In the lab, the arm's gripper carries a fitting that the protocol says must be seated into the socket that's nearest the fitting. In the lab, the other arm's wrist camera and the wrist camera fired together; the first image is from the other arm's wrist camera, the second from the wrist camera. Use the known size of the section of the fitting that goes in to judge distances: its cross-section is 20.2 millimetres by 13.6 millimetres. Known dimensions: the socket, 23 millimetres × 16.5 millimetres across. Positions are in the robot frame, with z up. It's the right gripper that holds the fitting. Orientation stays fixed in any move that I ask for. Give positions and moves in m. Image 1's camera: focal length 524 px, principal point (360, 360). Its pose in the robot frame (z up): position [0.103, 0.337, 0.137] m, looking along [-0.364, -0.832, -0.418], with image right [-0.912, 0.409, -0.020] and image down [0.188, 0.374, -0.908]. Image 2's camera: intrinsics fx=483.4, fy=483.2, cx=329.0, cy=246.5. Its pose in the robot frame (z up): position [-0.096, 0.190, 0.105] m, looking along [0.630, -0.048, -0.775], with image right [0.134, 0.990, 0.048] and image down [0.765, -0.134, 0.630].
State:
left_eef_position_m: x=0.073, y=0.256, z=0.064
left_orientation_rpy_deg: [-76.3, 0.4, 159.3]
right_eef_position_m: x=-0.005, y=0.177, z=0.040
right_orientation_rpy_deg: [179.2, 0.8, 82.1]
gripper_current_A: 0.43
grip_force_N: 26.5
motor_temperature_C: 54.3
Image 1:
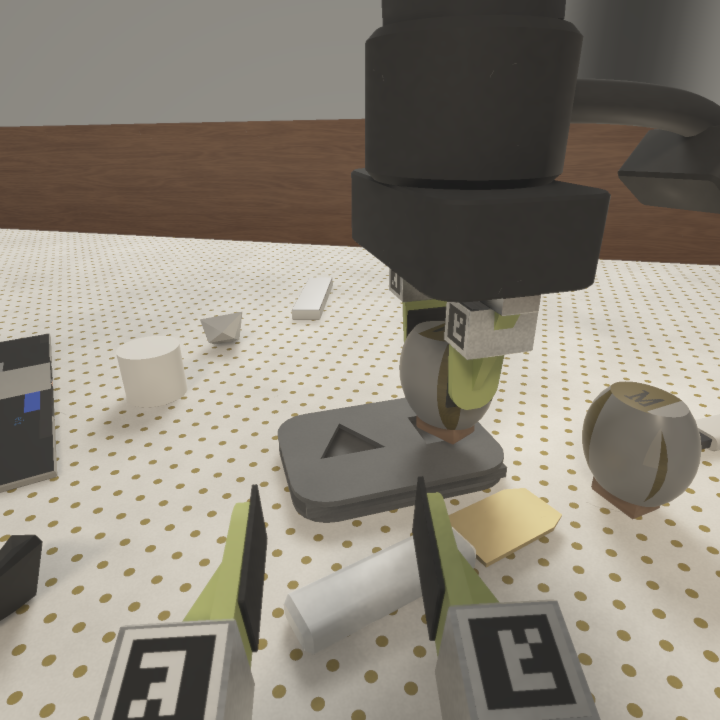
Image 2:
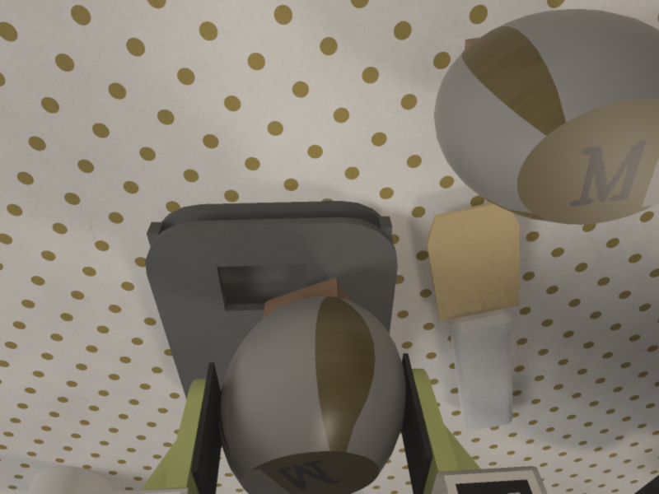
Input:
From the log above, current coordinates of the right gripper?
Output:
x=-0.005, y=0.177, z=0.040
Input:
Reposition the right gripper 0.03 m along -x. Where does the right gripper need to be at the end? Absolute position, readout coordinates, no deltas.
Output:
x=-0.035, y=0.177, z=0.040
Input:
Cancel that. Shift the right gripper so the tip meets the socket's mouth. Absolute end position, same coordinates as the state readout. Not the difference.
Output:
x=-0.007, y=0.164, z=0.034
